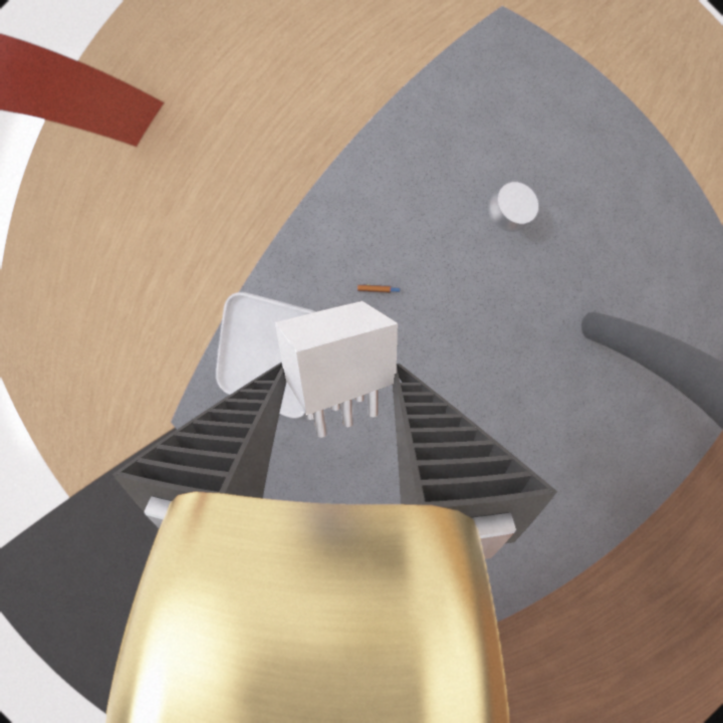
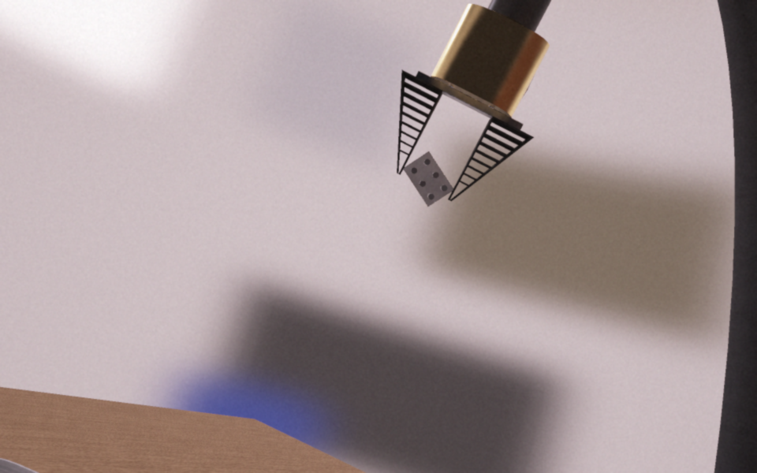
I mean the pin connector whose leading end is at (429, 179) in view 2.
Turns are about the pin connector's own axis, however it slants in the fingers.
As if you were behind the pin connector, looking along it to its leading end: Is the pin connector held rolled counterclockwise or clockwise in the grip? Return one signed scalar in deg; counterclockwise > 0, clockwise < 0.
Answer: 29.3
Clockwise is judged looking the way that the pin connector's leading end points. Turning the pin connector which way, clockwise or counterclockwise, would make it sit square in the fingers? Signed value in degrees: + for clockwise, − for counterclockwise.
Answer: 29.3
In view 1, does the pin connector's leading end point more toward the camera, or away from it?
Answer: Away
